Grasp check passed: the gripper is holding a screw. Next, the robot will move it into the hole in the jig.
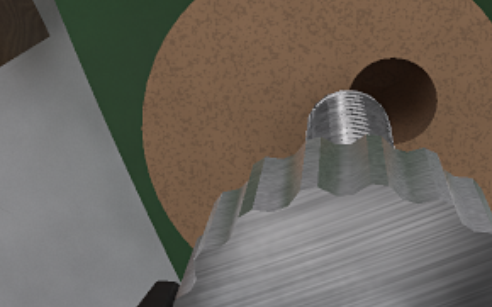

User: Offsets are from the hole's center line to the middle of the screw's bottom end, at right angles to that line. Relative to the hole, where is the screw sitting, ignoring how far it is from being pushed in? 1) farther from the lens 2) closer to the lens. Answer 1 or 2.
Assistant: 1
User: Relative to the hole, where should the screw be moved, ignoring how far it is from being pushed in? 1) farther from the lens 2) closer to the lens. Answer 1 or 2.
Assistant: 2
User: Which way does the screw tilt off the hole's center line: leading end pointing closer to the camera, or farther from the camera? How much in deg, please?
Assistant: 0°
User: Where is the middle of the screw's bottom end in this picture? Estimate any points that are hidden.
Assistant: [348, 128]
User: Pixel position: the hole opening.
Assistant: [392, 101]
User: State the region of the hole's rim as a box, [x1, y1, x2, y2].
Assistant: [347, 57, 437, 144]
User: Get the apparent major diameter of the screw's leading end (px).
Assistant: 77 px
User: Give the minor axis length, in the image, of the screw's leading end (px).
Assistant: 73 px
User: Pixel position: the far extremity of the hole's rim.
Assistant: [397, 143]
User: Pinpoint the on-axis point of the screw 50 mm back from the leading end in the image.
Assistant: [351, 215]
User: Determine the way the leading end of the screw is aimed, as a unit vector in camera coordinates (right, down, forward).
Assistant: [-0.02, -0.19, 0.98]
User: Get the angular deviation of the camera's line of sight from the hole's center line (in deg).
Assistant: 16°
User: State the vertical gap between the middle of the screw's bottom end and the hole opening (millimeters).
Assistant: 3.4 mm
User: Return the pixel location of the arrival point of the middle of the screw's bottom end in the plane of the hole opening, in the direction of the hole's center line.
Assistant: [348, 124]
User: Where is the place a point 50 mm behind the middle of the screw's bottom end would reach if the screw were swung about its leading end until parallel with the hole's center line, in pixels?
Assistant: [351, 215]
